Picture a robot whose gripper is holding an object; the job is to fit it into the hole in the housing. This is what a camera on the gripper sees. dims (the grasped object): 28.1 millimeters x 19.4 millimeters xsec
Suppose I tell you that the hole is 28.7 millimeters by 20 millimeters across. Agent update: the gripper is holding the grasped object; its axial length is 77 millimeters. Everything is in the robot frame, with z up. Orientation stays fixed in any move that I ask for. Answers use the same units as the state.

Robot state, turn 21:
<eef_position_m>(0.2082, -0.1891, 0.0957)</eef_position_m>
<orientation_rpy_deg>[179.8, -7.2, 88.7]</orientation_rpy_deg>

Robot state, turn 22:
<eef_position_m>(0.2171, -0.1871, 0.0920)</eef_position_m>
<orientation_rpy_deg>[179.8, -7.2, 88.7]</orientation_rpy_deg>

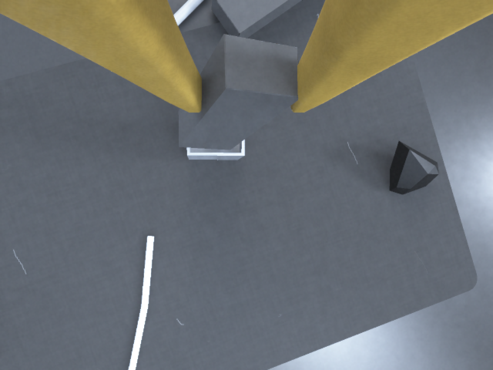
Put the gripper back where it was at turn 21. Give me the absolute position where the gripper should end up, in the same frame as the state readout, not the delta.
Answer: (0.2082, -0.1891, 0.0957)
